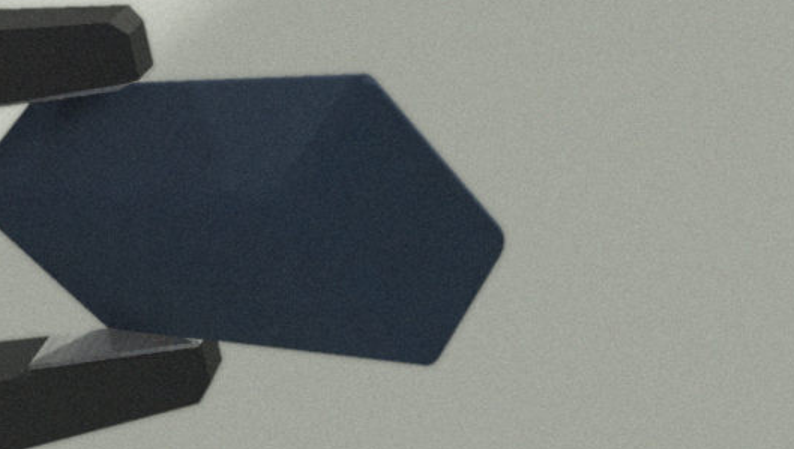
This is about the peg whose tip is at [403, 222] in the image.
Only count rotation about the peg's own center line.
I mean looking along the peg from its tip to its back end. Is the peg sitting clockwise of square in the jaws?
no
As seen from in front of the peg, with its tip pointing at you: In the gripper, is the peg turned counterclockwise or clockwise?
counterclockwise
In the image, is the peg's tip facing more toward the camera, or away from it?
toward
